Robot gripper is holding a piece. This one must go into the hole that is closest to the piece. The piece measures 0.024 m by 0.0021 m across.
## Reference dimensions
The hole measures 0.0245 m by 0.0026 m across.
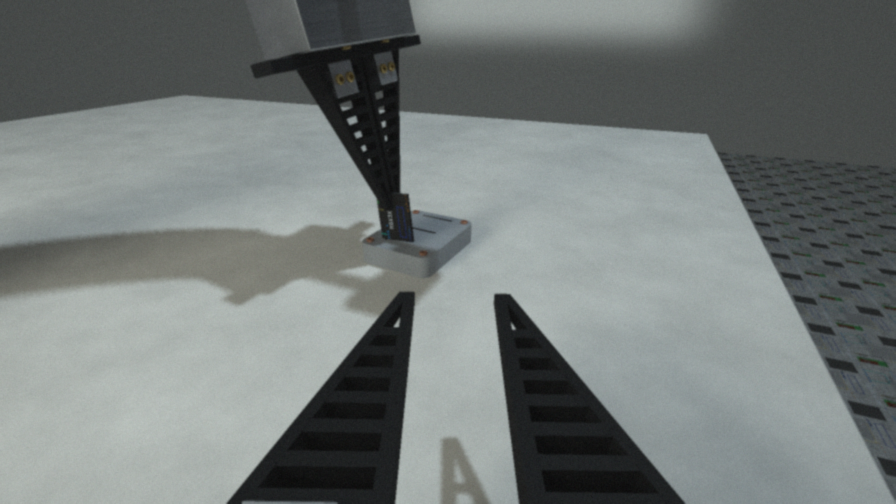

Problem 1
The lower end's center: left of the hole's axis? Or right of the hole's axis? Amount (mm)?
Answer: left, 1.8 mm
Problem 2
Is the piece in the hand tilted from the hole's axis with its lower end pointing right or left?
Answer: right
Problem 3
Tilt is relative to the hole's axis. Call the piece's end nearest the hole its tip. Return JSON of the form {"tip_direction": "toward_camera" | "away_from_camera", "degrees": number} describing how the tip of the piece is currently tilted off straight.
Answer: {"tip_direction": "toward_camera", "degrees": 3.1}
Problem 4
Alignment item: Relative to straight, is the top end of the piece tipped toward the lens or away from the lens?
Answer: The top end is tipped 3.1° away from the lens.
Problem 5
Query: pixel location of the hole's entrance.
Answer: x=401, y=242
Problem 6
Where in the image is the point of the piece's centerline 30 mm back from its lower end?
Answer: x=392, y=195
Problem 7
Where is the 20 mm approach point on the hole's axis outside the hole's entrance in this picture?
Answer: x=399, y=213
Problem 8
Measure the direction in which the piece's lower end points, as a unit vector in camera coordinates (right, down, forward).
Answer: [0.08, 0.91, 0.41]
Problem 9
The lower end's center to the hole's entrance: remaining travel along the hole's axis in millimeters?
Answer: 1.3 mm
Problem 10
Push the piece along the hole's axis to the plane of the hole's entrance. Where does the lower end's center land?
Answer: x=398, y=241
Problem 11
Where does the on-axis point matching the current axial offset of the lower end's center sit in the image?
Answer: x=401, y=240
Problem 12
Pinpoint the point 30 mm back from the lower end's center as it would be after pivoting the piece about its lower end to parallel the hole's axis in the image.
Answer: x=395, y=196
